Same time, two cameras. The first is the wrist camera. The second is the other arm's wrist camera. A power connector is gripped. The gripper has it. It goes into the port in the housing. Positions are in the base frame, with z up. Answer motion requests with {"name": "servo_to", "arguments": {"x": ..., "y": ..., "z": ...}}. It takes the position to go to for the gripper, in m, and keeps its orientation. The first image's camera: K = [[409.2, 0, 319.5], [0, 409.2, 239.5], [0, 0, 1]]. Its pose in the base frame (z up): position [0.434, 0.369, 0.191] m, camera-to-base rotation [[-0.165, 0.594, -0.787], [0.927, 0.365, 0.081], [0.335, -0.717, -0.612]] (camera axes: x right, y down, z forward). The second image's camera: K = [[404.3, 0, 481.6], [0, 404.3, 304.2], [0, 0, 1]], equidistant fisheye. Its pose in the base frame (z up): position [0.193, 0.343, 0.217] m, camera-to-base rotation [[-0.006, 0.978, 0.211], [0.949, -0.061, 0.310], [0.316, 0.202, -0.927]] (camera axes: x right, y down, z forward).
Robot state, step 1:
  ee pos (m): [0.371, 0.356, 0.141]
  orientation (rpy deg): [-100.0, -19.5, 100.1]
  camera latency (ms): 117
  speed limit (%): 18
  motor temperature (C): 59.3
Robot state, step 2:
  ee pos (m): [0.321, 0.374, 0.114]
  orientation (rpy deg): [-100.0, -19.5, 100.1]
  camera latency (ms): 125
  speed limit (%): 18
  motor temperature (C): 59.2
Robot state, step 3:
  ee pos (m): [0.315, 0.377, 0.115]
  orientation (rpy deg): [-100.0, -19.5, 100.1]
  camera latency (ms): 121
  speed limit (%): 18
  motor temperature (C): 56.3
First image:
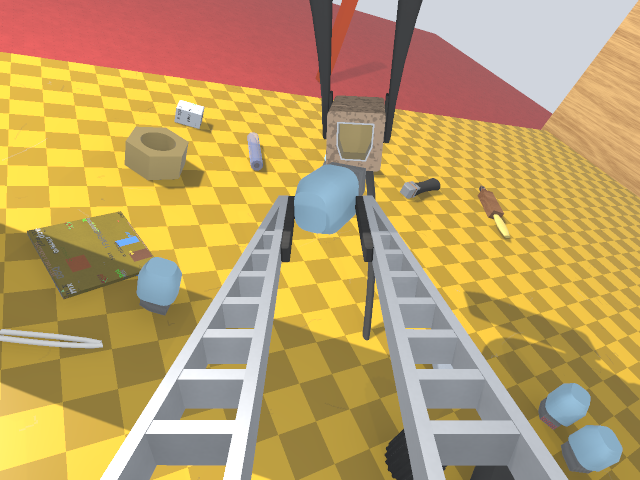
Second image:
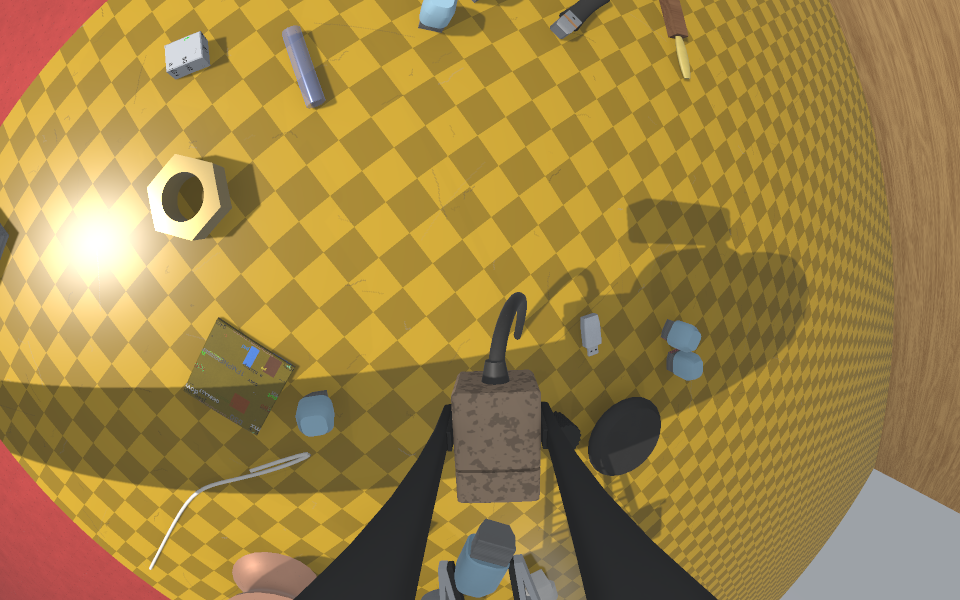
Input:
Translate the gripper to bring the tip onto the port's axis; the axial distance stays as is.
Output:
{"name": "servo_to", "arguments": {"x": 0.314, "y": 0.375, "z": 0.122}}

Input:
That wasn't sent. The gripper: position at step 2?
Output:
[0.321, 0.374, 0.114]
